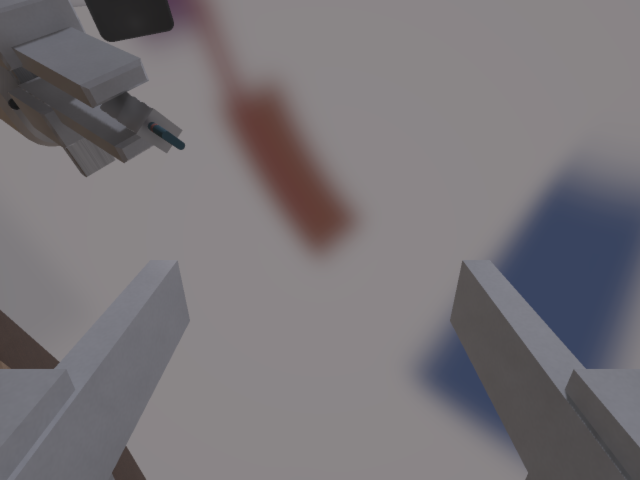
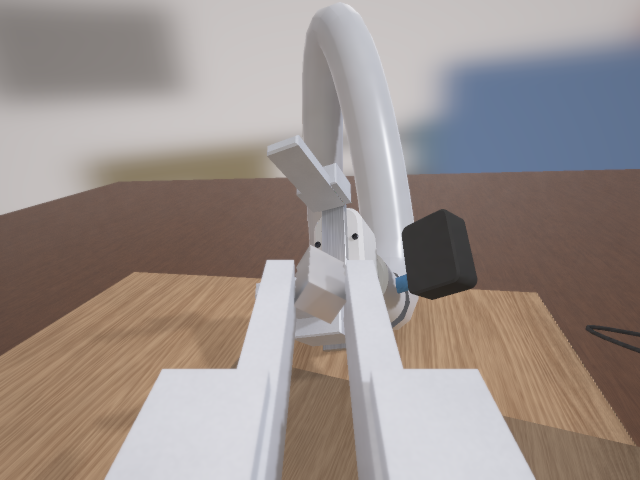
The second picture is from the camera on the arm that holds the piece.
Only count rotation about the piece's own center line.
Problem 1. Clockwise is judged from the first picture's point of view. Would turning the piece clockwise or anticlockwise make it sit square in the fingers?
Clockwise

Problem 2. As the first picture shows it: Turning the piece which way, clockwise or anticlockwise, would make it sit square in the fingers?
Clockwise

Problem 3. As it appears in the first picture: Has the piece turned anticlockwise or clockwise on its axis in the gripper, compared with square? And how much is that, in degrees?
Anticlockwise, 30°

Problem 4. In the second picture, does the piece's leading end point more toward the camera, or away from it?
Away
